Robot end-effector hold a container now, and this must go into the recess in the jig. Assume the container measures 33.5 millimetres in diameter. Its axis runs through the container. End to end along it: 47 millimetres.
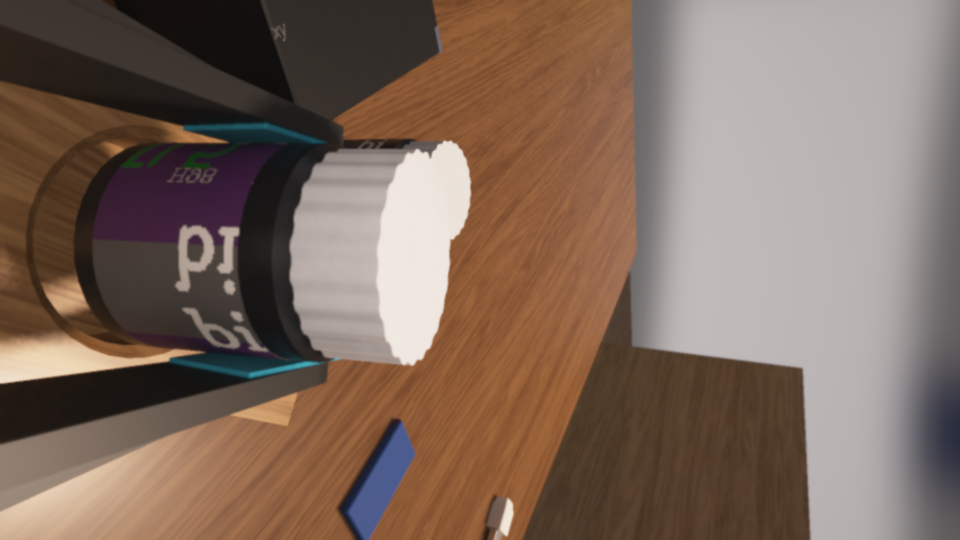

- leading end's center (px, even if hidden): (153, 244)
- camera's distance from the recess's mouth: 11.7 cm

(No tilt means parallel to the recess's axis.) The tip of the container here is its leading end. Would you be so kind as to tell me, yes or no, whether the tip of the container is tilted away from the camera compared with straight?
No

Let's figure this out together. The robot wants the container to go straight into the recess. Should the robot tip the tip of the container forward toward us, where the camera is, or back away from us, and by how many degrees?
Back away from us, 11 degrees.
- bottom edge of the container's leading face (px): (147, 332)
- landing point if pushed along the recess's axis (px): (141, 243)
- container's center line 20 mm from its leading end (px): (259, 250)
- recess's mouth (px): (153, 243)
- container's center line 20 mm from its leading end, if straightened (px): (242, 252)
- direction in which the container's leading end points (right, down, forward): [-0.97, -0.05, 0.23]

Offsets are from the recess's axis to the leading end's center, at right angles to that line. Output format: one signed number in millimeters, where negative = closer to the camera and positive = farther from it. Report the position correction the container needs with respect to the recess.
2.2

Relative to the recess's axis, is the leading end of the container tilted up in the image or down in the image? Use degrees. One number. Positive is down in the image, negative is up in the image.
+2

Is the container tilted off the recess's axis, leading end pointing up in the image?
no
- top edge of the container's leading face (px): (158, 157)
